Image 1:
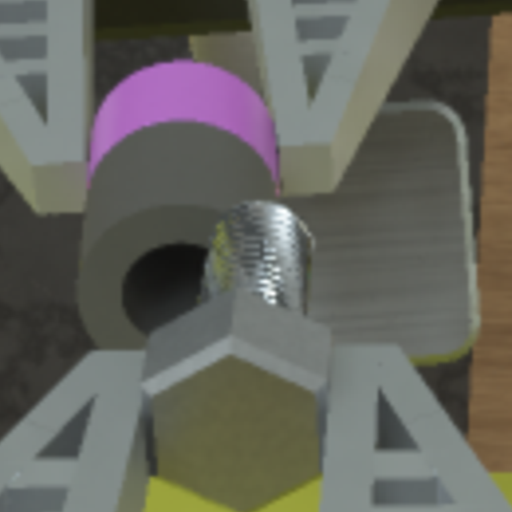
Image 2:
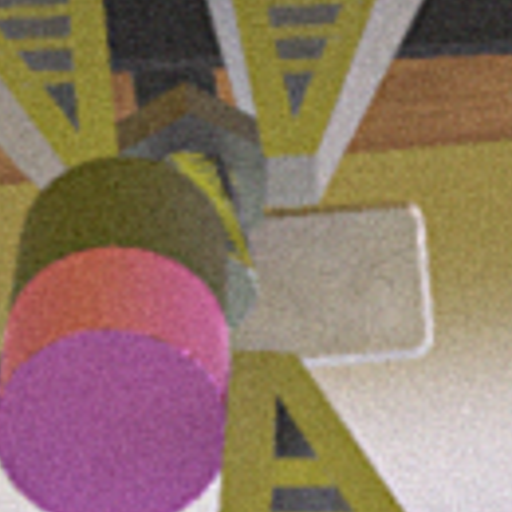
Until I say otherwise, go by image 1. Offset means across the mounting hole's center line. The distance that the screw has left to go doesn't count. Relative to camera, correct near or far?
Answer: Far

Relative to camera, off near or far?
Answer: Near

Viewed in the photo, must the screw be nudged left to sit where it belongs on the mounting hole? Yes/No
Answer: Yes

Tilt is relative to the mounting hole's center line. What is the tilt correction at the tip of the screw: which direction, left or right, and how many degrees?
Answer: Left, 5°
